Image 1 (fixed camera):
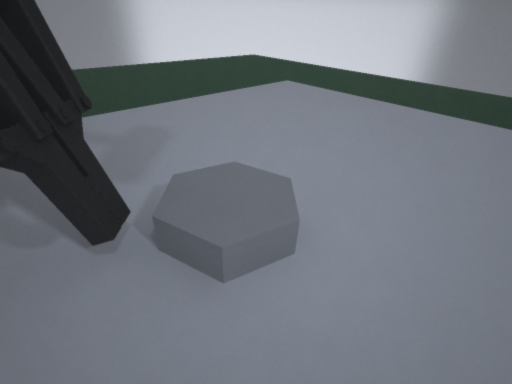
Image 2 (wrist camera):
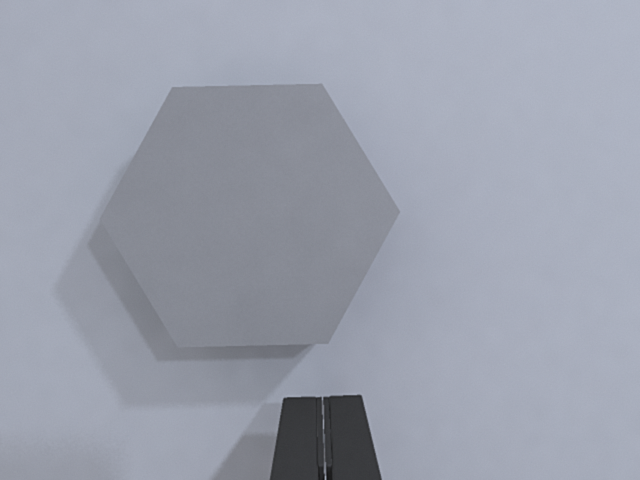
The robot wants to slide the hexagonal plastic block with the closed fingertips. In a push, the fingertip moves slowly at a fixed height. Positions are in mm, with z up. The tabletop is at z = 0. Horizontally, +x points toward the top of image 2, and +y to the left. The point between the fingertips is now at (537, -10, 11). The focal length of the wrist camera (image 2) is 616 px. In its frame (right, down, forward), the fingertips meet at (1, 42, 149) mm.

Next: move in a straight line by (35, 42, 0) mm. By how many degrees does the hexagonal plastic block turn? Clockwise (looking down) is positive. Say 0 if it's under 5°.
28
